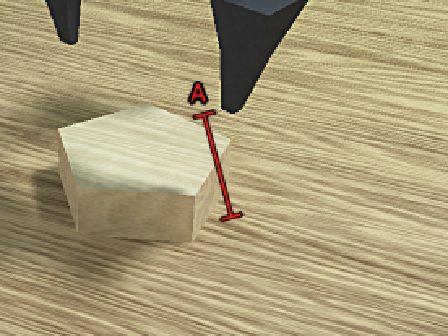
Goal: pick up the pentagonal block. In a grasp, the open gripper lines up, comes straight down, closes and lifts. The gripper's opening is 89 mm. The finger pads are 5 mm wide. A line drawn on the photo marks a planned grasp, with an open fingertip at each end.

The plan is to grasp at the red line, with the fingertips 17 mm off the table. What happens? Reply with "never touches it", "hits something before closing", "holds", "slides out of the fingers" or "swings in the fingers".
slides out of the fingers
